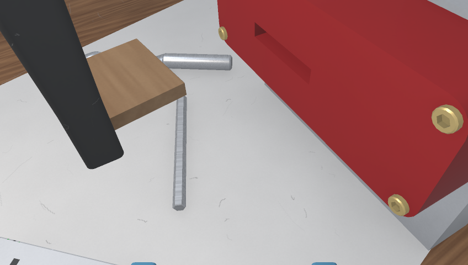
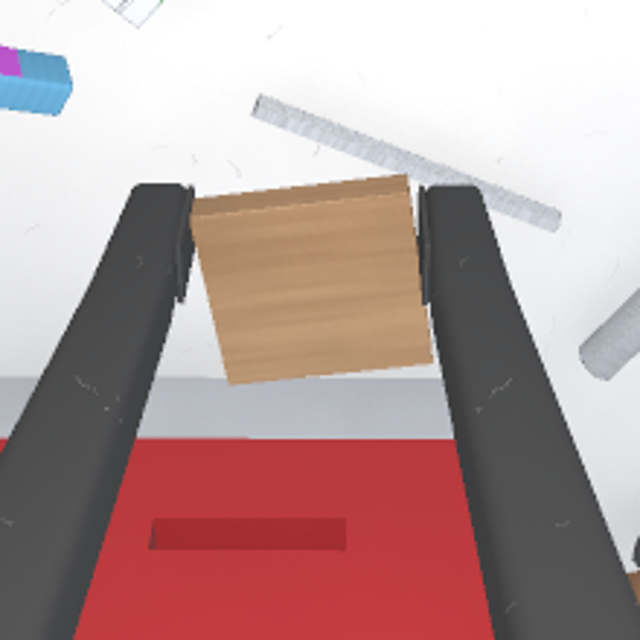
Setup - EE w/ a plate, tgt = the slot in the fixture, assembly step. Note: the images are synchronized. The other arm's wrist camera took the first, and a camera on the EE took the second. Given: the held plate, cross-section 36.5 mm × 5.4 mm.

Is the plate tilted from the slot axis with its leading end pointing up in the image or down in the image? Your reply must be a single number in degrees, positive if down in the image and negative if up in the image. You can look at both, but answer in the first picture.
-5
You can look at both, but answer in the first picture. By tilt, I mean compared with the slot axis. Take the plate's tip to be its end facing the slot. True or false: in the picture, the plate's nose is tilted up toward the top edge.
True
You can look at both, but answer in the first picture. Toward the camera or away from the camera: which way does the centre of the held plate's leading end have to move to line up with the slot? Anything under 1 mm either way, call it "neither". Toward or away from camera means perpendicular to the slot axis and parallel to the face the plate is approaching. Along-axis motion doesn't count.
Toward
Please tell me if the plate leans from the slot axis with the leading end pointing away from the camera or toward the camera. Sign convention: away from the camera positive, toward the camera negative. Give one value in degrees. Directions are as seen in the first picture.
7
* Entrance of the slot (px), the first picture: (280, 51)
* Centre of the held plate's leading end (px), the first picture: (160, 64)
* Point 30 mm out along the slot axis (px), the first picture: (211, 77)
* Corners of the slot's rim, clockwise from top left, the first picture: (254, 22), (311, 69), (308, 84), (254, 36)
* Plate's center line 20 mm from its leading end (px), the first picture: (111, 86)
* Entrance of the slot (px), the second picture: (248, 533)
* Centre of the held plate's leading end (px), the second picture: (331, 363)
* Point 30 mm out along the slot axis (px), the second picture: (243, 416)
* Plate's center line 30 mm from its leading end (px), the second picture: (305, 228)
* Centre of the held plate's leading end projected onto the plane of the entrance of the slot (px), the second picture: (331, 538)
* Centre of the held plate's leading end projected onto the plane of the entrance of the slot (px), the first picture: (258, 30)
